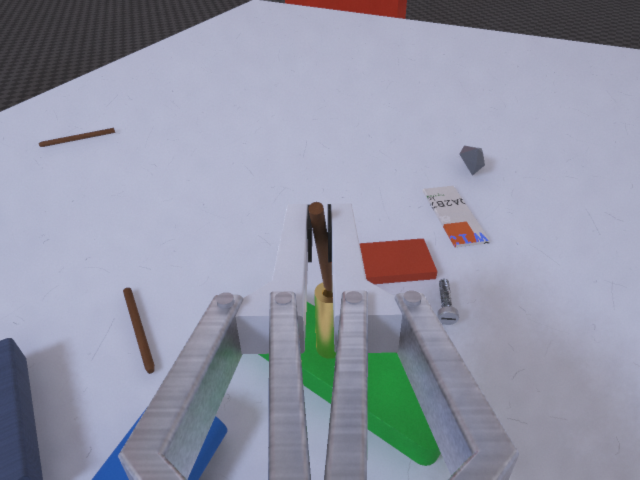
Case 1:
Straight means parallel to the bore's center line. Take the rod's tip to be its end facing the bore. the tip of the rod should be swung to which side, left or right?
left

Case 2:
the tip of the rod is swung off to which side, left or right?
right

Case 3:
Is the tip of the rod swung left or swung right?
It's swung right.

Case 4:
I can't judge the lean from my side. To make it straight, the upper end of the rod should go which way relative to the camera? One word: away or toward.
away
